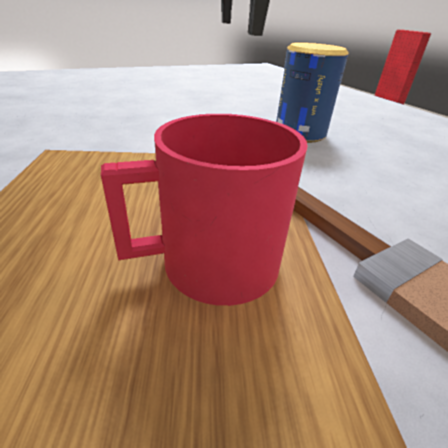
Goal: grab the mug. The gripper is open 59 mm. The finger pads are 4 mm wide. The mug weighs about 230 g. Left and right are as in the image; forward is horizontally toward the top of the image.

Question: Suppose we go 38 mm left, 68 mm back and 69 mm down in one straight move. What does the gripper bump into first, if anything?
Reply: The mug
